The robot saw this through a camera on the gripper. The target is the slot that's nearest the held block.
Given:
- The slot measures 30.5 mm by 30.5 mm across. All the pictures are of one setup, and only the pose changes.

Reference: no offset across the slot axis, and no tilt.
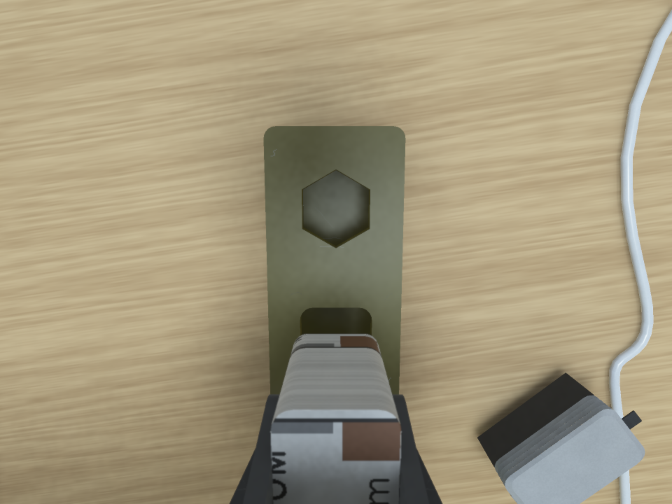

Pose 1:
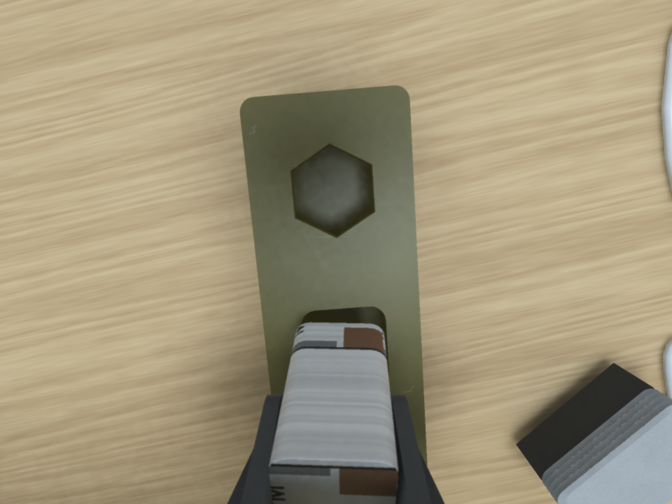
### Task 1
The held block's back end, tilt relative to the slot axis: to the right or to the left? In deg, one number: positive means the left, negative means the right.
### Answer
+3
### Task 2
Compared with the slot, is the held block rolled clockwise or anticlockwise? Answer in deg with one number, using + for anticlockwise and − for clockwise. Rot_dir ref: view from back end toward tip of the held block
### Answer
-4
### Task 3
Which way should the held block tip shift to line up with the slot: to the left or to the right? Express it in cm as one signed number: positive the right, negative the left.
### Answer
+0.21
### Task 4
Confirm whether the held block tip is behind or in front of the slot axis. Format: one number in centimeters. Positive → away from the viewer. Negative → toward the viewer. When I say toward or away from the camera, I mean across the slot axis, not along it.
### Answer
+0.05
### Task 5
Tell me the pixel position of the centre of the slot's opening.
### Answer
(345, 349)
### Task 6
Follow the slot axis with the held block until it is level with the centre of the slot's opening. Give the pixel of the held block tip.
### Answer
(339, 350)

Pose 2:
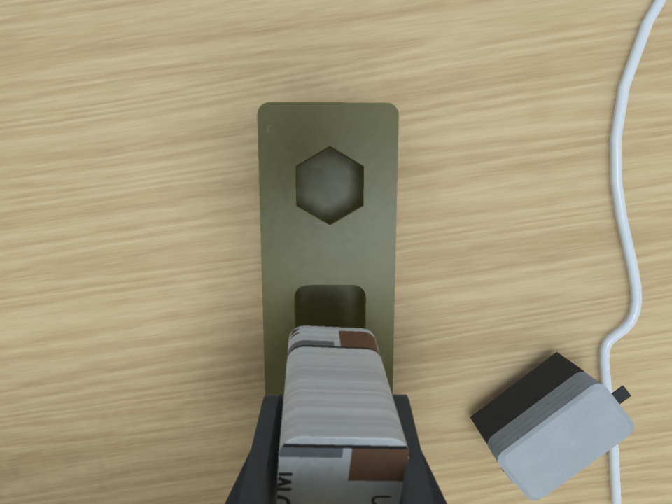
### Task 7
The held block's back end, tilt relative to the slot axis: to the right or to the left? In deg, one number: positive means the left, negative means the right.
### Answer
-3
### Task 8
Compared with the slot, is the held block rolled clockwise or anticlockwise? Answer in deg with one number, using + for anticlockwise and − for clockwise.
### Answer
-5
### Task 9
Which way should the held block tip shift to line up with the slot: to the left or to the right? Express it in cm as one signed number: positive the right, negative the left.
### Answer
+0.02
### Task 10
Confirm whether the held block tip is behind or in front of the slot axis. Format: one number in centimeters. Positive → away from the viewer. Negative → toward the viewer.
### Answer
+0.56
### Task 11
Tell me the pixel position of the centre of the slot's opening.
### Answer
(330, 319)
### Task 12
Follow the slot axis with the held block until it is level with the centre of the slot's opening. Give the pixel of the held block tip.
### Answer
(329, 332)

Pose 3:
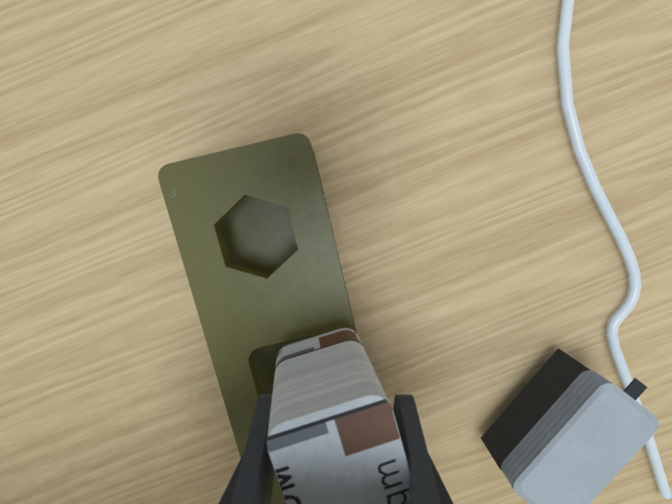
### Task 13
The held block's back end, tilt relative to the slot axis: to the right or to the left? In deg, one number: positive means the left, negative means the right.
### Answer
-5
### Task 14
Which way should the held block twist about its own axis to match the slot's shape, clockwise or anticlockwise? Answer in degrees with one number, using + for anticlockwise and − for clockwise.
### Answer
-3
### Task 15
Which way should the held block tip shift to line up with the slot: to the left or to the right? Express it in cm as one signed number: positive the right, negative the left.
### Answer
-1.18
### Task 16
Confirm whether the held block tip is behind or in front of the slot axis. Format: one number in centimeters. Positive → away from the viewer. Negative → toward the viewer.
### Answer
-0.89
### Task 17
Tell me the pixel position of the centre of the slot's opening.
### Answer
(293, 378)
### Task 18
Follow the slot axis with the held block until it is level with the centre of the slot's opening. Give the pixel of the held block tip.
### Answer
(326, 359)

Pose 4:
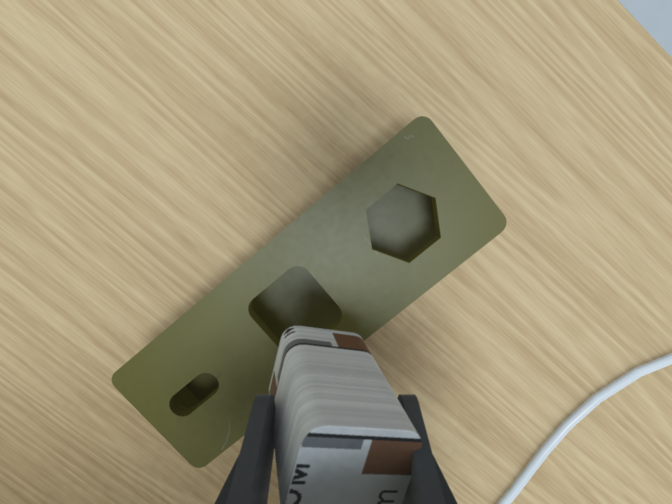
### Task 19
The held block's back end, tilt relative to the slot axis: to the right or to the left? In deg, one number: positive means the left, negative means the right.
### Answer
-14
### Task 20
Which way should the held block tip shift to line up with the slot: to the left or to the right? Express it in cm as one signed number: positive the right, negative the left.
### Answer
-1.22
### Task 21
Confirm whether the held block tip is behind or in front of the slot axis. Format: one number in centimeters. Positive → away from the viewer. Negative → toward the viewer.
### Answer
+0.97
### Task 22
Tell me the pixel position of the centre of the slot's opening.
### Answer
(295, 312)
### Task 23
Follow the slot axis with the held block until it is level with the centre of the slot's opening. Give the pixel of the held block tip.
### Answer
(319, 340)
